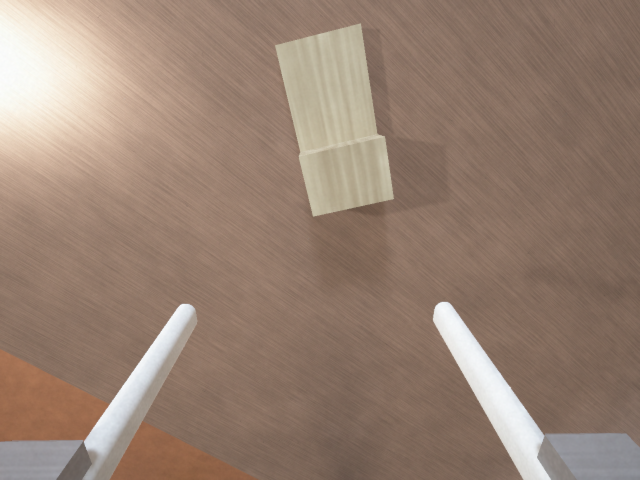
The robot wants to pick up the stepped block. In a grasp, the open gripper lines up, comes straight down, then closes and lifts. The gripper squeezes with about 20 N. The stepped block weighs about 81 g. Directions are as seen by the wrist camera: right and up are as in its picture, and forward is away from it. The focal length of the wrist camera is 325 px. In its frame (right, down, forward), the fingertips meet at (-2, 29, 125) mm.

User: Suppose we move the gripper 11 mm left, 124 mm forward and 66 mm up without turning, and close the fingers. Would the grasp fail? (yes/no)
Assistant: yes

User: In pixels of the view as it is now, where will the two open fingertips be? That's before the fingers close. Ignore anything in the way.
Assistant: (243, 191) and (362, 191)
